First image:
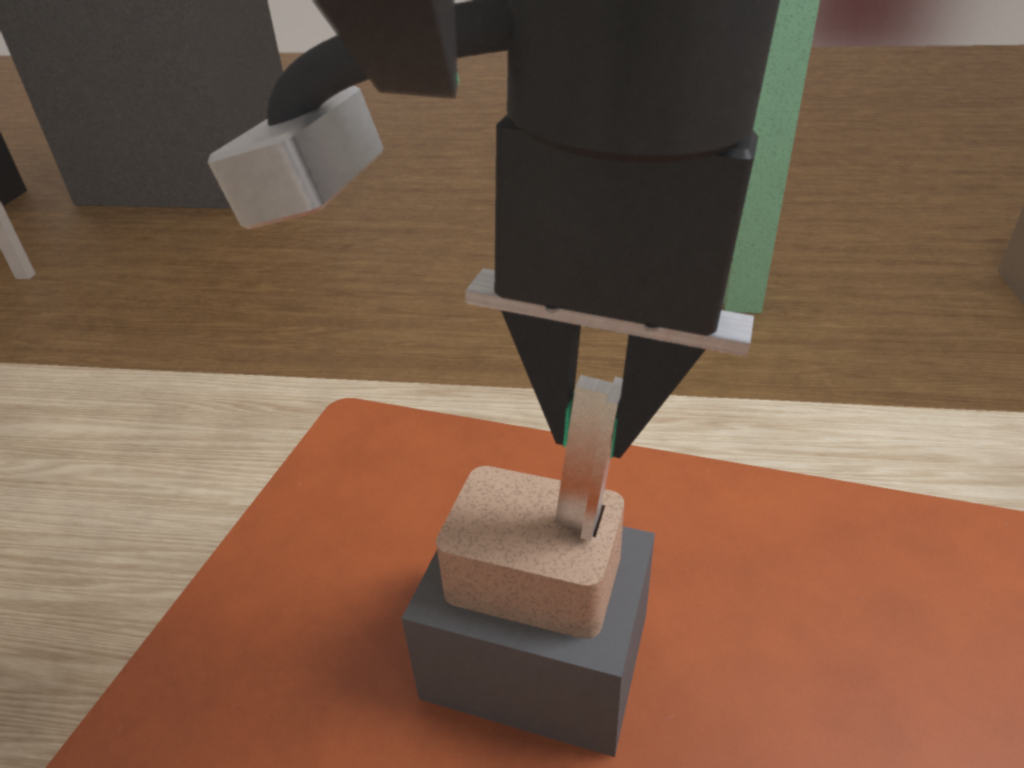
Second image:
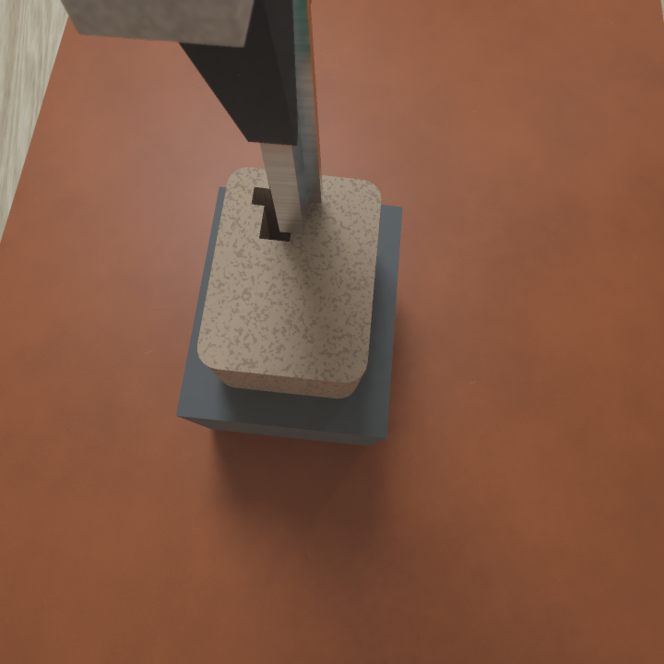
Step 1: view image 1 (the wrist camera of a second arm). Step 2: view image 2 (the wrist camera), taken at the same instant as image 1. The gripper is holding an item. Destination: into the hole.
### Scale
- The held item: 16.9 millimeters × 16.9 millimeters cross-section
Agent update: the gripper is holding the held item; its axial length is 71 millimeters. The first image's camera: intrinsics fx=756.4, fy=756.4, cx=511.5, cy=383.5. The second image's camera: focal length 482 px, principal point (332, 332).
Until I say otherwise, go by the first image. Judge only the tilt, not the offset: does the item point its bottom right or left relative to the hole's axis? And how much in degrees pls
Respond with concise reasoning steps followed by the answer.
Bottom at (576, 521)
50 mm back along its center line: (592, 430)
If it were straight, that would be at (577, 433)
The difference has a component of 15.0 px right
At about 2.59 px/mm, that's 15.0 / 2.59 = 5.8 mm
Its back end leans asin(5.8 / 50) = 7° that way, so its bottom points left
Answer: Left, 7°

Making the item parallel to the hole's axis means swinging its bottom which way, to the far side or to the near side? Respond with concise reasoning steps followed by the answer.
Bottom at (576, 521)
50 mm back along its center line: (592, 430)
If it were straight, that would be at (577, 433)
The difference has a component of 4.0 px to the far side
At about 1.7 px/mm, that's 4.0 / 1.7 = 2.4 mm
Its back end leans asin(2.4 / 50) = 3° that way, so its bottom points to the near side
Answer: Far side

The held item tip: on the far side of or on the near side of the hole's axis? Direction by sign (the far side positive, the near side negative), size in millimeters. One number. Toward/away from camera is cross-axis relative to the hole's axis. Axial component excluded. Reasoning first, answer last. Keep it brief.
The first image: bottom at (576, 521), hole at (579, 516)
The second image: bottom at (295, 211), hole at (278, 214)
Let g be the gap along the axis, d the offset away from the first image's camera, and s the offset to the right in the first image
s ≈ -1.2 mm
In the first image it looks -2.2 mm out along the axis: 0.68 g + 0.74 d = -2.2
In the second image it looks 5.8 mm across the axis (right is positive): -1.0 d + 0.02 s = 5.8
Solving: g = 3.1 mm, d = -5.8 mm
Answer: -5.8

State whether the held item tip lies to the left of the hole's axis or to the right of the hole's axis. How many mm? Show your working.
Bottom at (576, 521), hole at (579, 516)
Gap along the axis ≈ 3.1 mm
Pushed straight in, it lands at (576, 526)
Its miss has a component of 2.9 px left
Scale that way ≈ 2.32 px/mm
Offset = 2.9 / 2.32 = 1.2 mm
Answer: Left, 1.2 mm
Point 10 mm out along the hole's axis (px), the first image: (579, 500)
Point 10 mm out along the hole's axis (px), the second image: (276, 199)
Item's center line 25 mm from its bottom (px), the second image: (286, 159)
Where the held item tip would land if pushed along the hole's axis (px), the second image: (295, 216)
